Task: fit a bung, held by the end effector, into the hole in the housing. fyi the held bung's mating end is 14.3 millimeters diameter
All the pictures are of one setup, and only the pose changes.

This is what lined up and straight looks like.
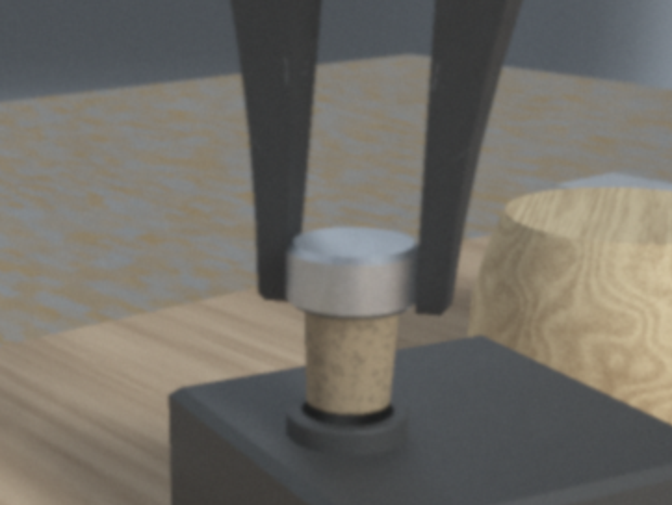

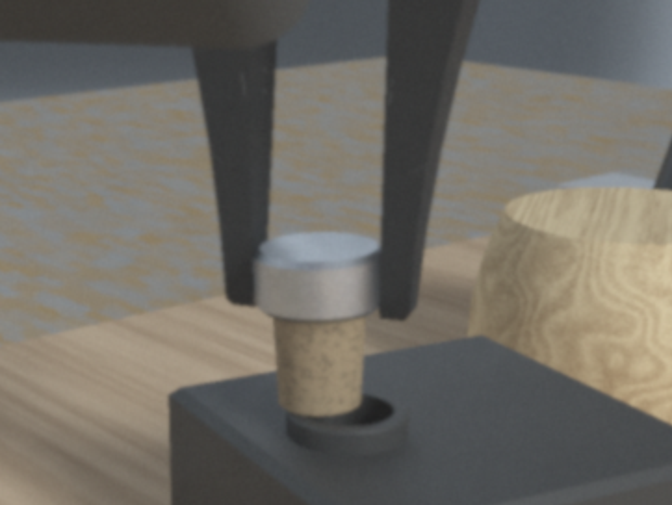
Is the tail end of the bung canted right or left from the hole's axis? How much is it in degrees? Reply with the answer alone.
left, 2°

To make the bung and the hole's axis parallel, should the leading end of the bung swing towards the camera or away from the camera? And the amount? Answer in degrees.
0°

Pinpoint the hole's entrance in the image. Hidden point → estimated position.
(347, 409)

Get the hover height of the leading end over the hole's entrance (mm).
0 mm

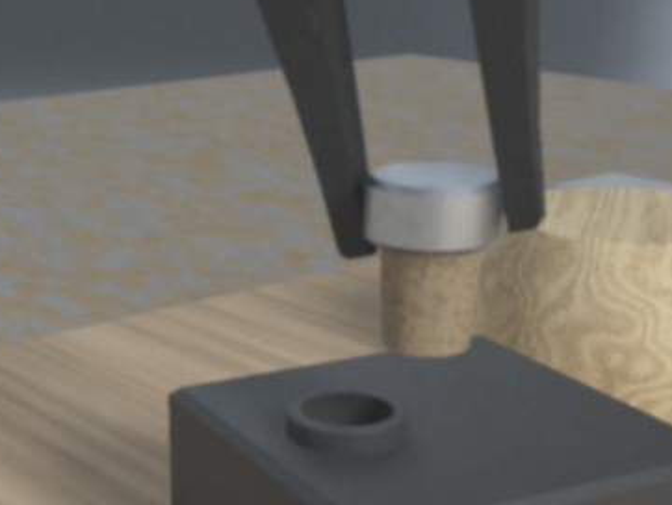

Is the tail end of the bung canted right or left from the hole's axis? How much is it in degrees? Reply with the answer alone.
0°

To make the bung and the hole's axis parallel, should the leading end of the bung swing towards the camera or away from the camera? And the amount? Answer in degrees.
0°

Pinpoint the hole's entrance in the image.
(347, 409)

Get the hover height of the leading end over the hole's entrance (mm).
13 mm

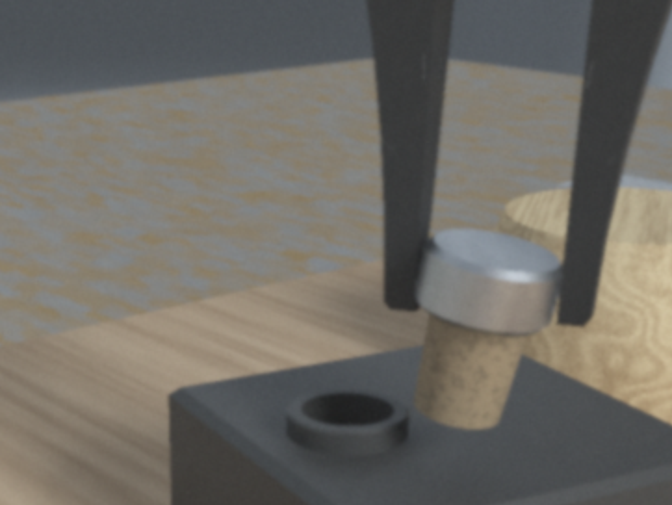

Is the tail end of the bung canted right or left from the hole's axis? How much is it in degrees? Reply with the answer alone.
right, 9°

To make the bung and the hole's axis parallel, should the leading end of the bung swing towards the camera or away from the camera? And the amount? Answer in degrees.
towards, 2°

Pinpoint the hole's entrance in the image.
(347, 409)

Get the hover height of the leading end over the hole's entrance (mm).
4 mm

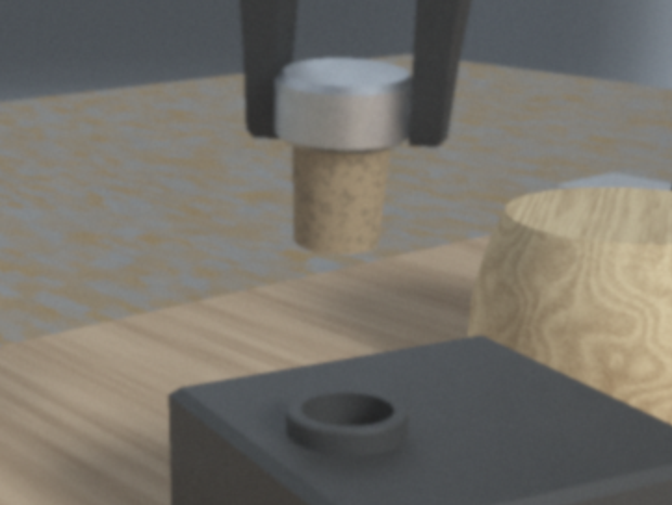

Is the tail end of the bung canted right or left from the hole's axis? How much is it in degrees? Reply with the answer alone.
right, 1°

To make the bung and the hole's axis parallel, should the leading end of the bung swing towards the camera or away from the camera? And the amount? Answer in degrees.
towards, 5°

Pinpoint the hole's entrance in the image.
(347, 409)

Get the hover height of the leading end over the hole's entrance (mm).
26 mm

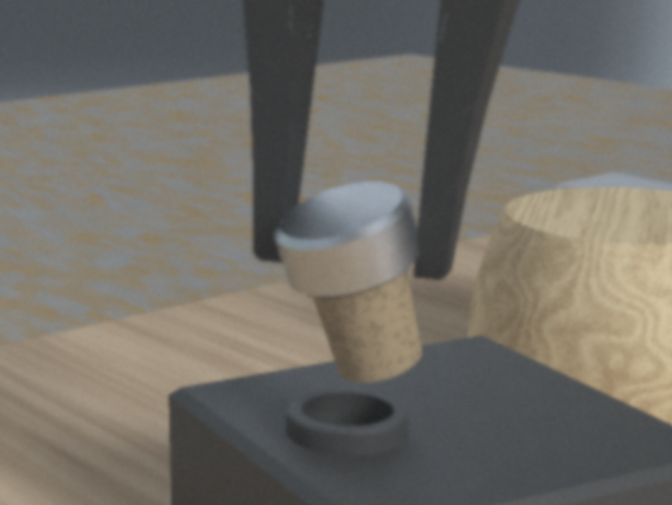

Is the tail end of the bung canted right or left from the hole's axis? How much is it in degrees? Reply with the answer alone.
left, 15°

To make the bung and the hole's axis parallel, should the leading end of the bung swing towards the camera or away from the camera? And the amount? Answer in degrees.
towards, 10°

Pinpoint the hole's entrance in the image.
(347, 409)

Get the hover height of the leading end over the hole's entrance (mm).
9 mm

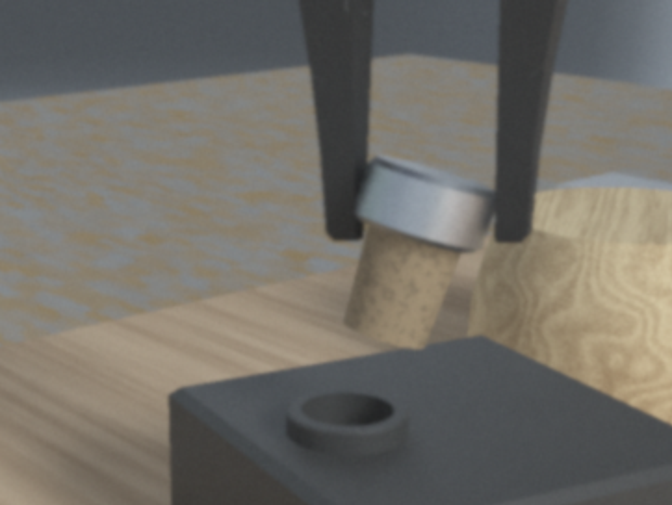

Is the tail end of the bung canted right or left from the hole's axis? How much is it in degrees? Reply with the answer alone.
right, 15°

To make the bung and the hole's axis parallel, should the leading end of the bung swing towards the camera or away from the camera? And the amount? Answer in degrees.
away, 7°

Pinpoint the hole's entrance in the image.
(347, 409)

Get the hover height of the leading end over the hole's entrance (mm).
13 mm

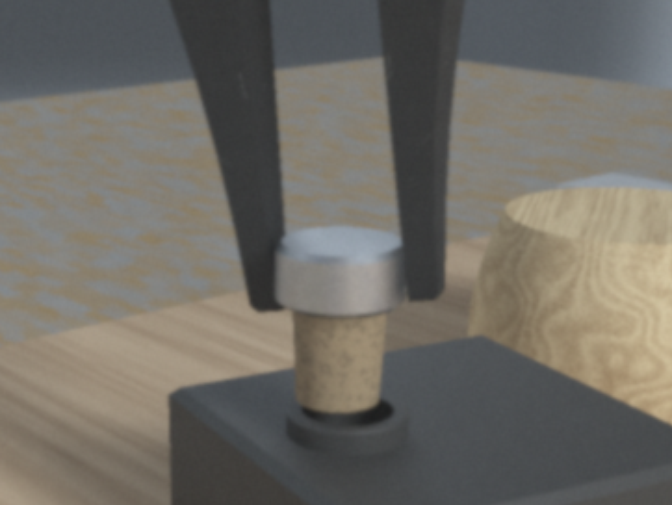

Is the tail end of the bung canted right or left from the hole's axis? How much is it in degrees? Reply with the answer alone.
0°

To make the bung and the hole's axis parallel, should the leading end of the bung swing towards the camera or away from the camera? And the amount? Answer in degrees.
0°

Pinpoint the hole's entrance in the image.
(347, 409)

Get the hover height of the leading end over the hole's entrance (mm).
2 mm
